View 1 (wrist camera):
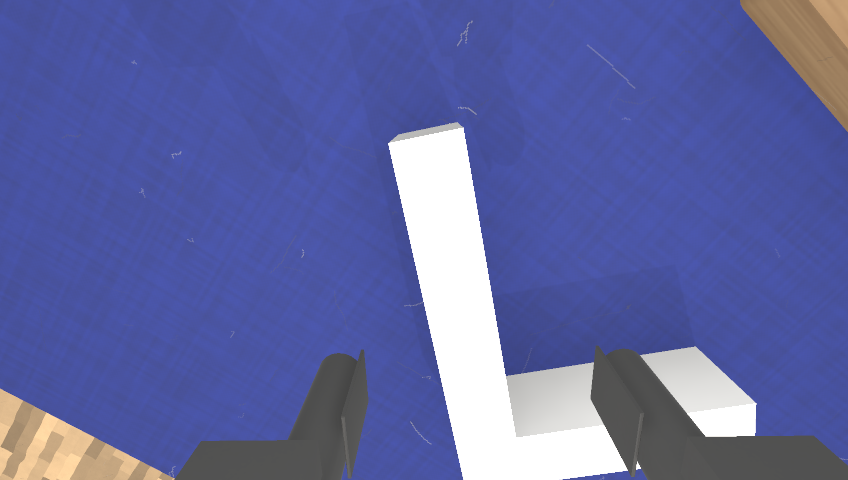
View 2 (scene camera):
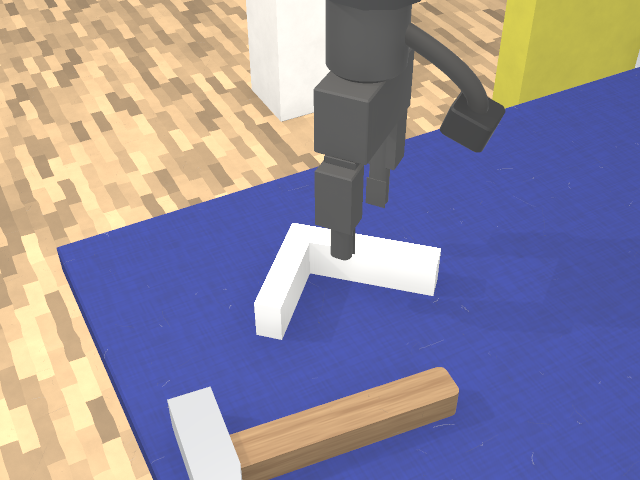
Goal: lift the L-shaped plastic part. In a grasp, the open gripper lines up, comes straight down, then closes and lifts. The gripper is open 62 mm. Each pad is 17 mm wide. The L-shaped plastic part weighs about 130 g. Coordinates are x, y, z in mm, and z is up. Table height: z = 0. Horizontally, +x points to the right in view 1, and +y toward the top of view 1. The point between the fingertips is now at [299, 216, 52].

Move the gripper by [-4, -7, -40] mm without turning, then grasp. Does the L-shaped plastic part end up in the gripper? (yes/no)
yes

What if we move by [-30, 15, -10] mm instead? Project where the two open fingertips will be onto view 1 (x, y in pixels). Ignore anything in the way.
[267, 310] and [480, 306]
